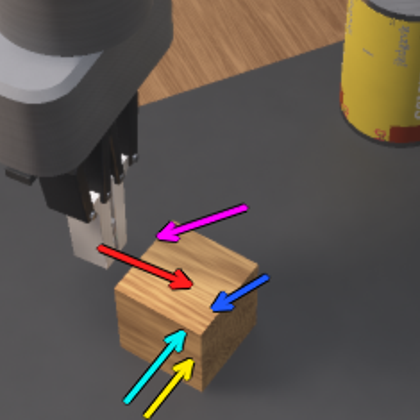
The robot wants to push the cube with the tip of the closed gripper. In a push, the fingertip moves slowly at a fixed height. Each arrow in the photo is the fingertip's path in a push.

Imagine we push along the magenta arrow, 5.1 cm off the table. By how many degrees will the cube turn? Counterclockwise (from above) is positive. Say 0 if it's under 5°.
30
